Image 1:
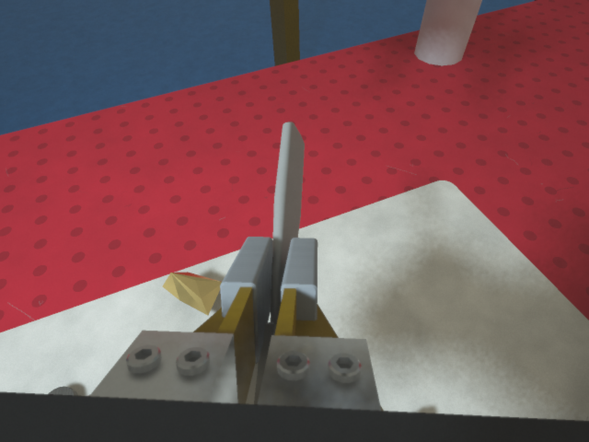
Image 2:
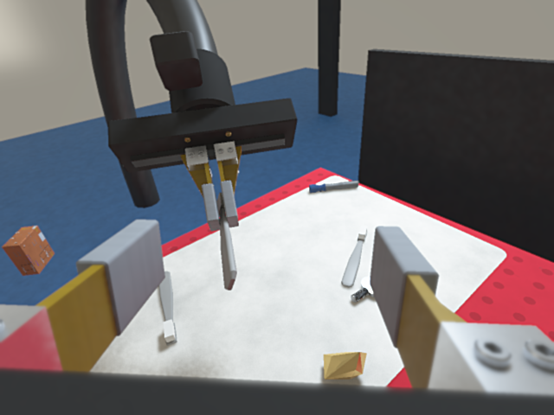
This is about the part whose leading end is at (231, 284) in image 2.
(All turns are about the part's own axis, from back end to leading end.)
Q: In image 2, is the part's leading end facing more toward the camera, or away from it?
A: Toward

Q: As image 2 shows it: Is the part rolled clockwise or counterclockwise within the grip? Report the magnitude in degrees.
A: Clockwise, 24.9°

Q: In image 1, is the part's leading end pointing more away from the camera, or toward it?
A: Away

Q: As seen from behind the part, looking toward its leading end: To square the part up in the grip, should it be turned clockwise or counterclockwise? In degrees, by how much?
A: Clockwise, 24.9°
